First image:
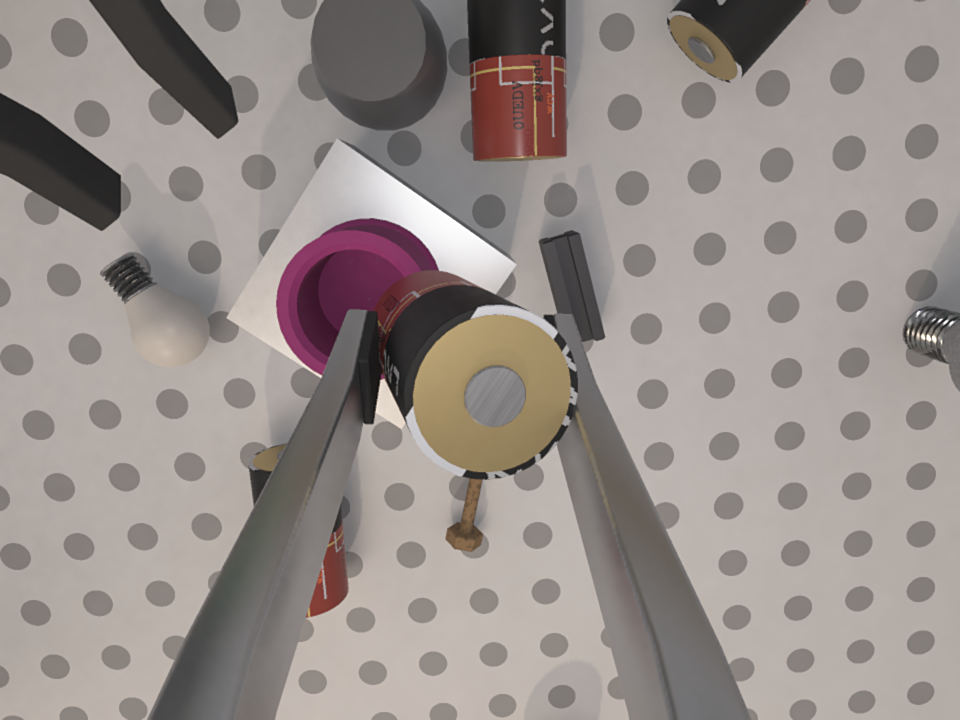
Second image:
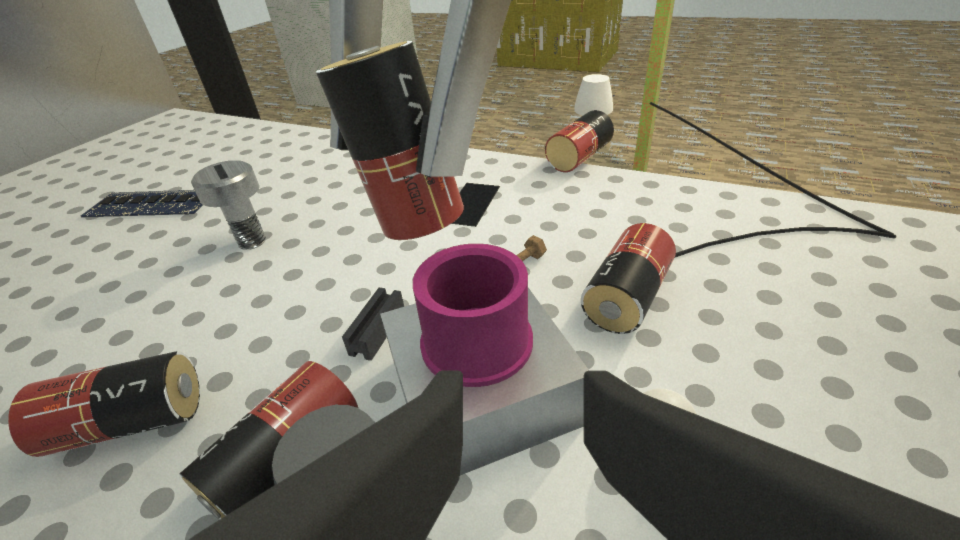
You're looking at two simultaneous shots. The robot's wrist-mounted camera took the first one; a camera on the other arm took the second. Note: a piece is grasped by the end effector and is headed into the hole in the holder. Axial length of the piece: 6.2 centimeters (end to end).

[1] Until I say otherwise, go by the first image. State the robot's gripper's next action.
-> Swing the piece's back end 13° to the left, pivoting on its leading end. Move the piece 22.9 mm to the left and 3.3 mm toward the top of the picture. Then guide it straight in.
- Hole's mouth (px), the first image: [354, 309]
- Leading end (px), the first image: [431, 332]
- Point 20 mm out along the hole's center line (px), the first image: [342, 322]
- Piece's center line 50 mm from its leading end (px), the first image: [478, 380]
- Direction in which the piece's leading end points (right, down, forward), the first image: [-0.25, -0.23, 0.94]
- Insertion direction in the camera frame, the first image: [-0.02, -0.24, 0.97]
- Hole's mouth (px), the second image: [469, 276]
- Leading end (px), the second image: [423, 219]
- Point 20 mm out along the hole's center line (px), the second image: [465, 233]
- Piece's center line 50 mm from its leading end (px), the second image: [376, 89]
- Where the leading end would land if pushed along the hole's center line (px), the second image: [429, 255]
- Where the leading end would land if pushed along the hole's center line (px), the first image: [434, 320]
